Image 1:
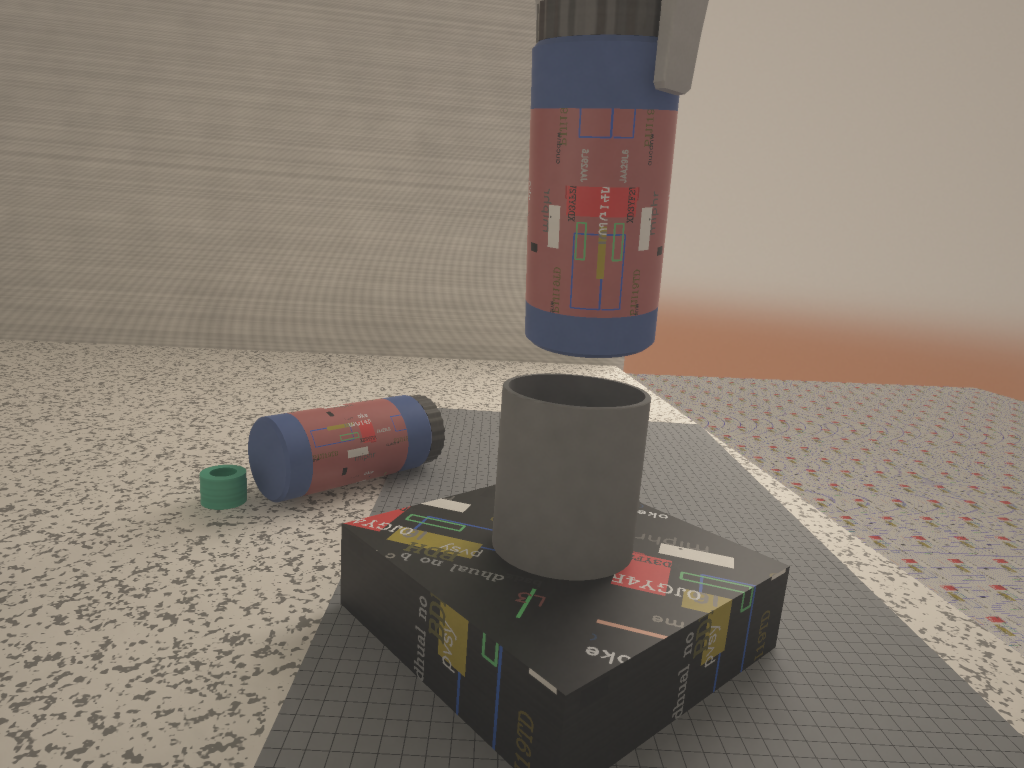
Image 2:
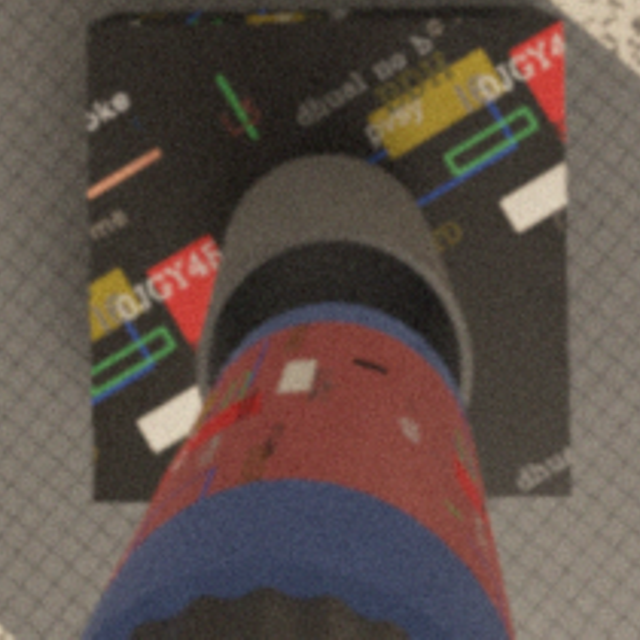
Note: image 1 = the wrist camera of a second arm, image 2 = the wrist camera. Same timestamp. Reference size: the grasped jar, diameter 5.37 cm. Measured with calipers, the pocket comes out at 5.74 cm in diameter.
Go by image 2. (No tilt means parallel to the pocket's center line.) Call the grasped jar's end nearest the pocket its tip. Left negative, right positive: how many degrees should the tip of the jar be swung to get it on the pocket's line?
-4°
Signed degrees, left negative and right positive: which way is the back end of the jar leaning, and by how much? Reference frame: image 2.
-4°
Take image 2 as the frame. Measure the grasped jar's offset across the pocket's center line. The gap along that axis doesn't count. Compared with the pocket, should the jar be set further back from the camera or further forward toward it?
Further forward
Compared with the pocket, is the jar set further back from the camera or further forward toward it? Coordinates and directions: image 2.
Further back
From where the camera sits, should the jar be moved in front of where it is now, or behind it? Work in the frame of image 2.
in front
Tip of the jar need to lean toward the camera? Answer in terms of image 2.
Yes
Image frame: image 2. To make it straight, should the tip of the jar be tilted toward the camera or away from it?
The tip should be tilted 8° toward the camera.
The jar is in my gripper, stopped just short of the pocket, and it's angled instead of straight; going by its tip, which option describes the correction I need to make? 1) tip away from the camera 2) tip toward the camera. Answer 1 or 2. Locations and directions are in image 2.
2
